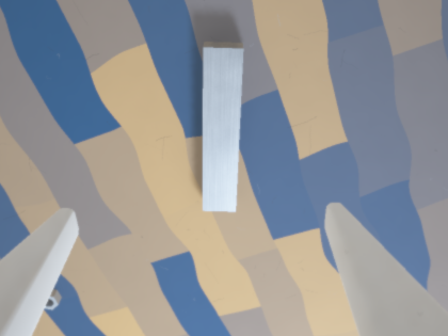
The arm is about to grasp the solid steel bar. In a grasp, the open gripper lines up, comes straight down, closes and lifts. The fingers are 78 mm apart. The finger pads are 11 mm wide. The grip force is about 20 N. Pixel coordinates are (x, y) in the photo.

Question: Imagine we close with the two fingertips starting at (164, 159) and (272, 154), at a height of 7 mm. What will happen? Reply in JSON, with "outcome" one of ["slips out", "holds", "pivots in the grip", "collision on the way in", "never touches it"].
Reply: {"outcome": "holds"}
